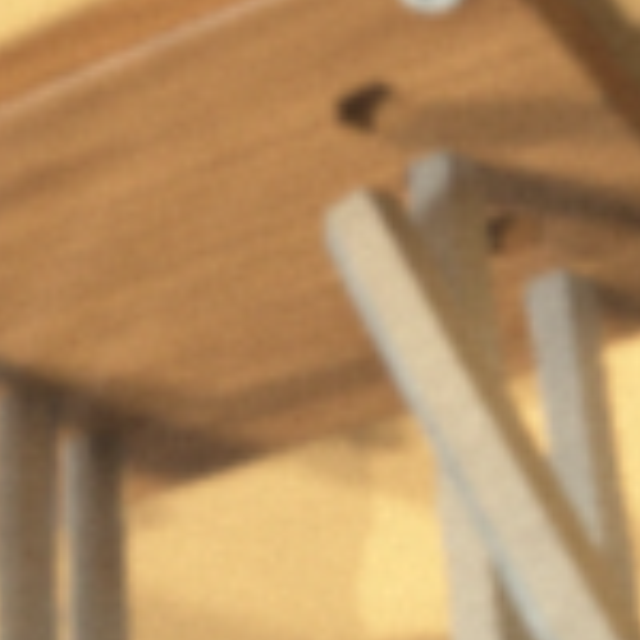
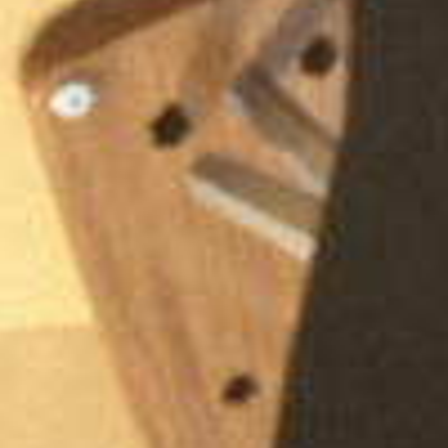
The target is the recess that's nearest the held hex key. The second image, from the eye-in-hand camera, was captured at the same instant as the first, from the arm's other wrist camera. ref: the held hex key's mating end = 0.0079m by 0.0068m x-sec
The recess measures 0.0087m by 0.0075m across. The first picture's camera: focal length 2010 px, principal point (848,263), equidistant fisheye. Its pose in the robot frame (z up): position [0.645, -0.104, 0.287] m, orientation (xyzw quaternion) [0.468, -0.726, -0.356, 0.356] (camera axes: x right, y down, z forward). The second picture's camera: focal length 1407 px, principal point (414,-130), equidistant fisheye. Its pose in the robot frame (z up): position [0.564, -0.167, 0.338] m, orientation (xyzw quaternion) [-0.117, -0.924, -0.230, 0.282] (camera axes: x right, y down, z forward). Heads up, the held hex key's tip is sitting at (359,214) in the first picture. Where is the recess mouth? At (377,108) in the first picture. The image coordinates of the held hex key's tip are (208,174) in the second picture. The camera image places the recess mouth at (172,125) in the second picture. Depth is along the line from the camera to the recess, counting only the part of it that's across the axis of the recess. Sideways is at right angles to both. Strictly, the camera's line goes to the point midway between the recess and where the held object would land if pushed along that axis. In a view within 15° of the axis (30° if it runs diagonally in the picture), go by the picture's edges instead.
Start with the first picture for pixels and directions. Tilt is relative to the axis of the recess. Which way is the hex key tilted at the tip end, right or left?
Left
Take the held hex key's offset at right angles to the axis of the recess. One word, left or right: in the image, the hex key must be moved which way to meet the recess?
right
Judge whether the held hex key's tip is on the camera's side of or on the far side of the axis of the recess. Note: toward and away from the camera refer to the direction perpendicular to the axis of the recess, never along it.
far side
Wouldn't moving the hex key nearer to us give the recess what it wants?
Yes
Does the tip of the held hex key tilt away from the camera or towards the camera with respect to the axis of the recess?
away
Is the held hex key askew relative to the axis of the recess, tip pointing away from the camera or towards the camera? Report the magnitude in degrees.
9 degrees away
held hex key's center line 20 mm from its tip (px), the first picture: (447,378)
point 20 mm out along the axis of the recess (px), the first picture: (390,296)
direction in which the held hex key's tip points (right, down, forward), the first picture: [-0.51, -0.70, 0.50]
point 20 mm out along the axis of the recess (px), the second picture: (236,196)
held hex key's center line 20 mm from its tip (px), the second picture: (268,205)
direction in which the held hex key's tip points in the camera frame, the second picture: [-0.53, -0.02, 0.85]
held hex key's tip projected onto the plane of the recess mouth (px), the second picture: (176,138)
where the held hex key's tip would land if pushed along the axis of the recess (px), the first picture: (353,119)
